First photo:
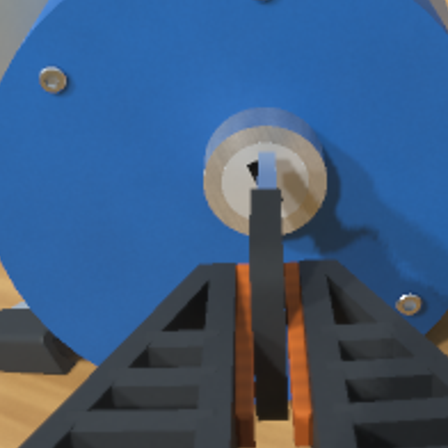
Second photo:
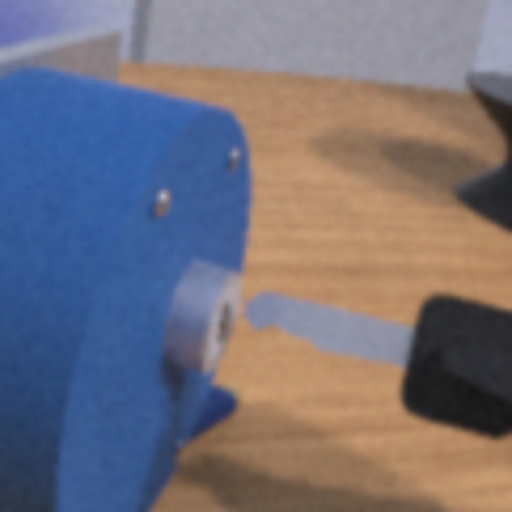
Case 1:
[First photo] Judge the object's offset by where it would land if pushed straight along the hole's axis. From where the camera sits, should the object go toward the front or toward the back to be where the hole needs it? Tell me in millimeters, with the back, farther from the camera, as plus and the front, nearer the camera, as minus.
+4 mm

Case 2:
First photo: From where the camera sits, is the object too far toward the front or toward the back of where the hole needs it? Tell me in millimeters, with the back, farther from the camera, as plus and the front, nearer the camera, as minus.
-4 mm

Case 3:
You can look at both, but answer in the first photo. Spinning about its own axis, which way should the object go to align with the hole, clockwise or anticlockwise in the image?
It should go anticlockwise.

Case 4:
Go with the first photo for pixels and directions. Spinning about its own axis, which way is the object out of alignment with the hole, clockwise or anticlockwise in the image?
It's out clockwise.

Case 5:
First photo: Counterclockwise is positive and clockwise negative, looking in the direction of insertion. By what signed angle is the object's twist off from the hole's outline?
-22°

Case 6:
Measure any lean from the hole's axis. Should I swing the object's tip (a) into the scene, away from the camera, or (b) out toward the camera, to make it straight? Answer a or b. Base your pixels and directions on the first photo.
b

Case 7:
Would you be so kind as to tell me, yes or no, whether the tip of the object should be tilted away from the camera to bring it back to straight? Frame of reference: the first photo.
No

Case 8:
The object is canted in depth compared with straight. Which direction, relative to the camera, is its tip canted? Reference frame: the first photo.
Away from the camera
